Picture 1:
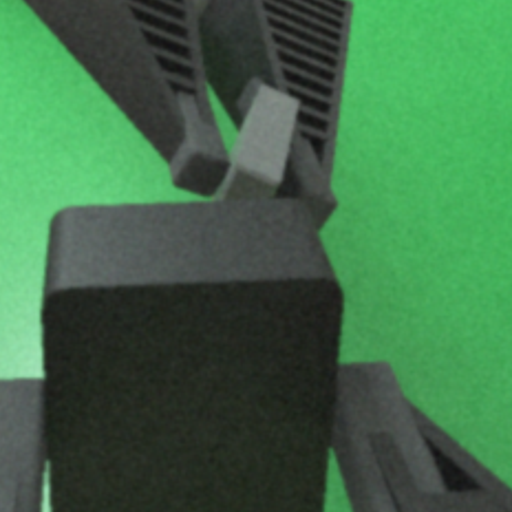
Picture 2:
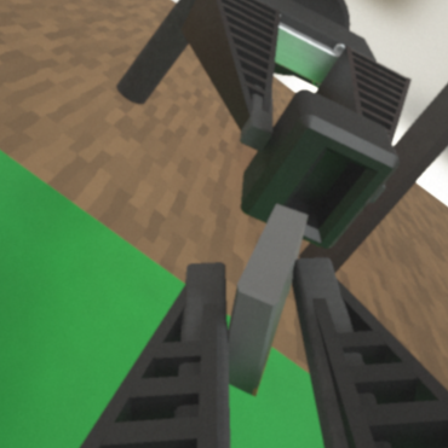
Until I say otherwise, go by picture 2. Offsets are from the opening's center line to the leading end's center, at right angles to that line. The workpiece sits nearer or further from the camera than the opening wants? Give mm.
Nearer, 6.7 mm.

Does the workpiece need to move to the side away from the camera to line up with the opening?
Yes

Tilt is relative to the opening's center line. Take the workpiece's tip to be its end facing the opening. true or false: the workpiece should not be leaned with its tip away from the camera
true

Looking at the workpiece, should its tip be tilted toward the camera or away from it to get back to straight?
toward

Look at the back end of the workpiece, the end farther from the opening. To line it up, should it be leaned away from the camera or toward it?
Away

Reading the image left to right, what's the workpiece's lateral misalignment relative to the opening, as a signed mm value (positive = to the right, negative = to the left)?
-10.6 mm

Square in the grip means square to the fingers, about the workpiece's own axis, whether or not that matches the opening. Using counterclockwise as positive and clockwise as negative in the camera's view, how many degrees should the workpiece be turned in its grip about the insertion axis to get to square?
+10.3°

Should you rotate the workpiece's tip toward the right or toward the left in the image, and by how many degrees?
Toward the left, 14.2°

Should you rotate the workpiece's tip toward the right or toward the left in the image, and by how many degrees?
Toward the left, 14.2°

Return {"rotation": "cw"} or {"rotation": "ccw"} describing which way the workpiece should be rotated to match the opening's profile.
{"rotation": "cw"}

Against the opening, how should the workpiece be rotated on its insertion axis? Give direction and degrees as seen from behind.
Clockwise 19.2°
